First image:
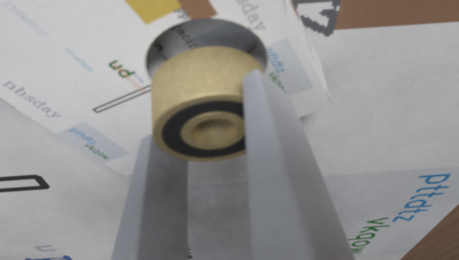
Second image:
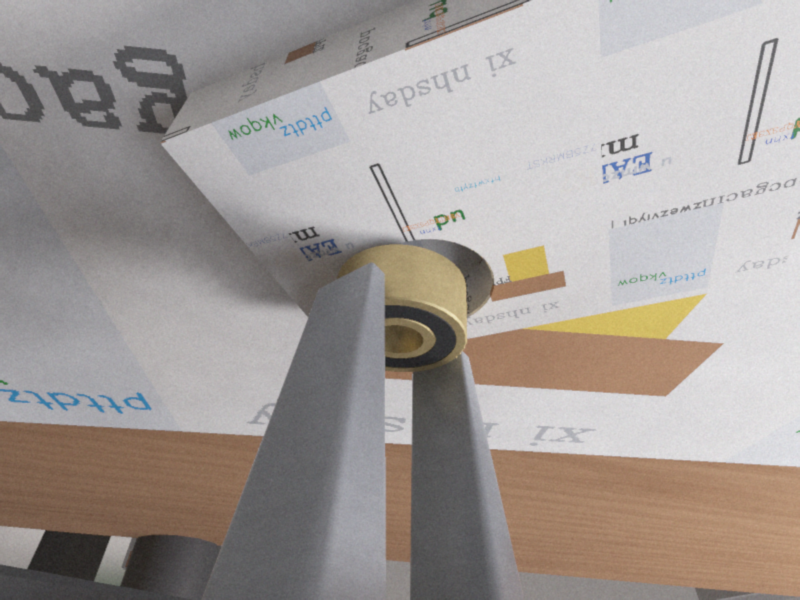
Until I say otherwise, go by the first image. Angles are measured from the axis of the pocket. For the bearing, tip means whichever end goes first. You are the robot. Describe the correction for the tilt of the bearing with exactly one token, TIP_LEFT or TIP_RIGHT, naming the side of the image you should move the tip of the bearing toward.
TIP_RIGHT

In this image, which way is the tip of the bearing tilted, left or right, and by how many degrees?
Left, 3 degrees

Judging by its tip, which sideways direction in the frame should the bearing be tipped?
Right

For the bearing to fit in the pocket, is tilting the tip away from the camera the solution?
Yes

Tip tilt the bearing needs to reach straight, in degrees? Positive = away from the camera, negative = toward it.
+2°

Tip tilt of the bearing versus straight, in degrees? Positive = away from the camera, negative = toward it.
-2°

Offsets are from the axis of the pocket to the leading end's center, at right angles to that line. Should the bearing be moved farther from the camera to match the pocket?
No

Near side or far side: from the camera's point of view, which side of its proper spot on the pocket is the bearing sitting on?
Far side

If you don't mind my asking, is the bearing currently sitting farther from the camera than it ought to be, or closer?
farther
